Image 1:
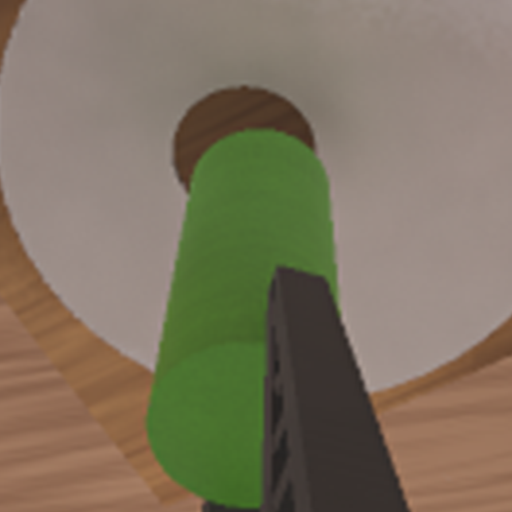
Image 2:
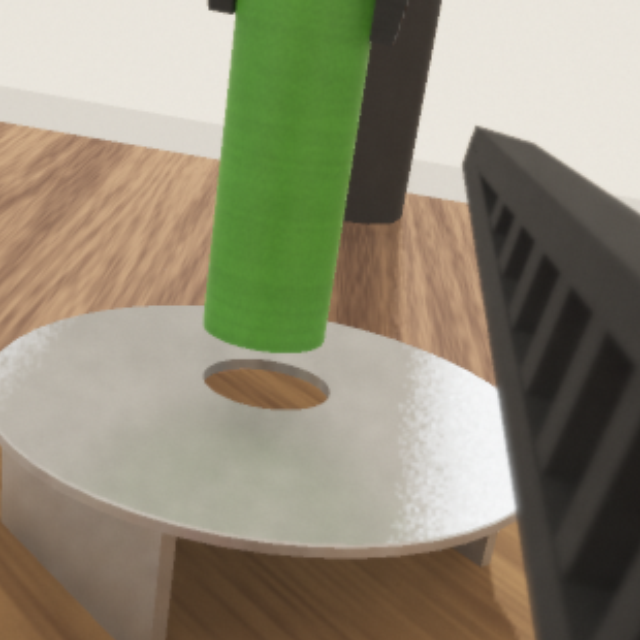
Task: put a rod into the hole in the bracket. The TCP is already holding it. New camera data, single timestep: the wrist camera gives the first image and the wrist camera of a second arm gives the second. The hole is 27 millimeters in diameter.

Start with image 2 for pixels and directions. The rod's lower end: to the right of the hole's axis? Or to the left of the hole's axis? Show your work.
Tip at [264, 330], hole at [267, 383]
Gap along the axis ≈ 12.7 mm
Pushed straight in, it lands at [256, 388]
Its miss has a component of 10.1 px to the left
Scale that way ≈ 4.8 px/mm
Offset = 10.1 / 4.8 = 2.1 mm
Final answer: left
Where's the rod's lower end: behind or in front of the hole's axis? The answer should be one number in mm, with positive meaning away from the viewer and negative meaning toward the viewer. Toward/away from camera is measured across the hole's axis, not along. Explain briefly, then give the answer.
Image 2: tip at [264, 330], hole at [267, 383]
Image 1: tip at [259, 194], hole at [244, 154]
Let g be the gap along the axis, d the offset away from image 2's camera, and s the offset to the right in image 2
s ≈ -2.1 mm
In image 2 it looks 10.4 mm out along the axis: 0.93 g + 0.38 d = 10.4
In image 1 it looks 3.2 mm across the axis (right is positive): -0.99 d + 0.11 s = 3.2
Solving: g = 12.6 mm, d = -3.5 mm
Final answer: -3.5
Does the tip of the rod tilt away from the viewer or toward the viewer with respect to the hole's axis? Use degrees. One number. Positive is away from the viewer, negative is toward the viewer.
-1
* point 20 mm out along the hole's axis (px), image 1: [241, 197]
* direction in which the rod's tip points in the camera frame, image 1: [0.02, -0.56, 0.83]
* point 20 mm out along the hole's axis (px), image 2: [279, 292]
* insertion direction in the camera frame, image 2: [-0.17, 0.87, 0.46]
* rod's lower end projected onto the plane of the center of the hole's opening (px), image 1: [260, 167]
